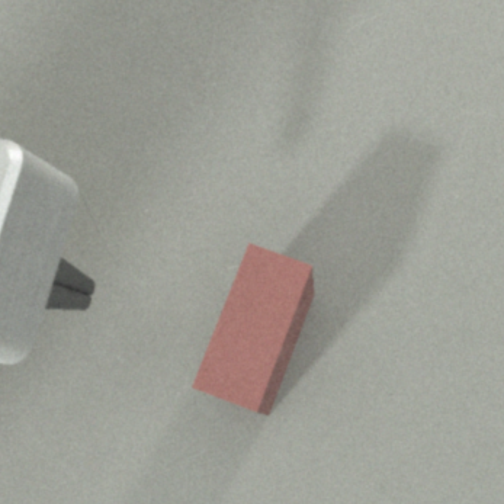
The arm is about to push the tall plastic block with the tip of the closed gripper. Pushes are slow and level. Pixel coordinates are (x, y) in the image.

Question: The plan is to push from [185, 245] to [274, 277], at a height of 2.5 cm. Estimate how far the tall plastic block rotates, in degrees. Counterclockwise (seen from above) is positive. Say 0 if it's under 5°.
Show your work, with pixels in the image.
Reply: In the image, it goes mostly right.
The center of mass is at [259, 336].
The push's line passes above the center of mass.
Pushing right, above the center of mass, turns it clockwise.
Answer: -18
